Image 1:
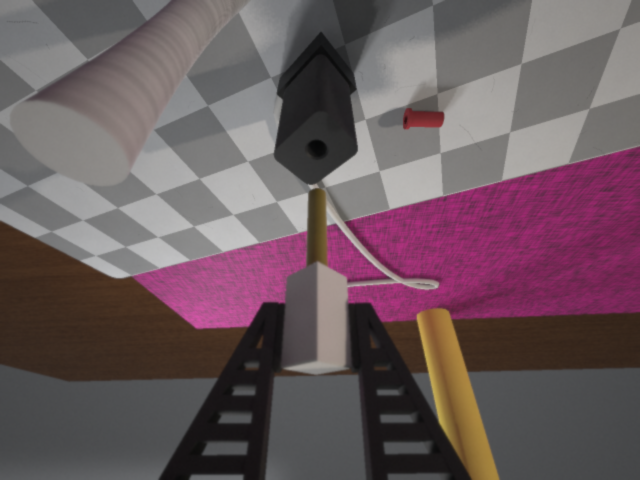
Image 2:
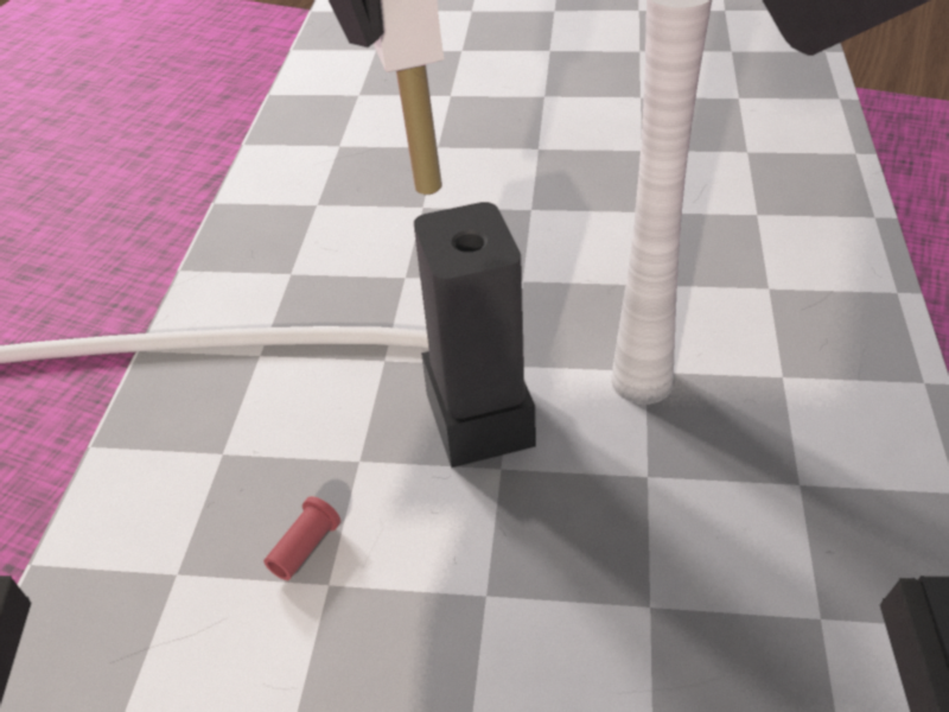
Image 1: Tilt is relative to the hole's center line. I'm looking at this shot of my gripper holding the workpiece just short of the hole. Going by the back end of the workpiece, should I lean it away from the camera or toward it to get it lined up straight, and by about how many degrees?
Toward the camera, 2°

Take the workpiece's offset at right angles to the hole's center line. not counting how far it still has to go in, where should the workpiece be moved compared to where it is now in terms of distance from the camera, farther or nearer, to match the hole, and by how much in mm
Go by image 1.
nearer, 10.8 mm
